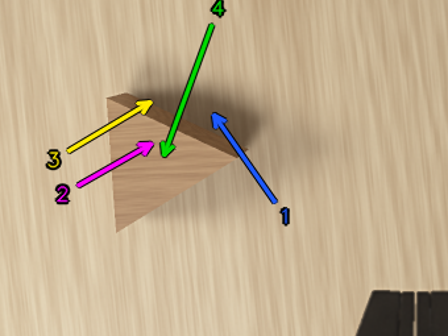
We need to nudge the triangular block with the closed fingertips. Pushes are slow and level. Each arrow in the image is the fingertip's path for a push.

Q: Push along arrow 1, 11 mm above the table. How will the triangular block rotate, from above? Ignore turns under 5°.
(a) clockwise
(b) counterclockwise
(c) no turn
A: b
